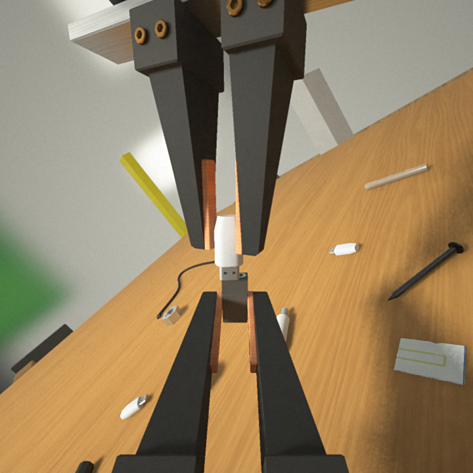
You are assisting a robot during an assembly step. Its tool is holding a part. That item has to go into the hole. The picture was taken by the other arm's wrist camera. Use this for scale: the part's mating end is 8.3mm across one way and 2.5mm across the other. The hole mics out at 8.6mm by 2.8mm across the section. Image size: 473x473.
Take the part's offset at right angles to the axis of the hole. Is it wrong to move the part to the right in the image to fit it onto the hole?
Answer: No
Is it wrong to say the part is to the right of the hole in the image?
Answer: Yes
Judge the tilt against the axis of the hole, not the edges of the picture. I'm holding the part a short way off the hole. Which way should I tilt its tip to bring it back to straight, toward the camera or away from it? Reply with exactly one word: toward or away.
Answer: away
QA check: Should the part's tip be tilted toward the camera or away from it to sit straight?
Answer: The tip should be tilted 6° away from the camera.
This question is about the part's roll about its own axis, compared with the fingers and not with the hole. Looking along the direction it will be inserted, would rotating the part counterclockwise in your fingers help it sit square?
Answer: No
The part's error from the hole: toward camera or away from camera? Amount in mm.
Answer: Toward camera, 4 mm.
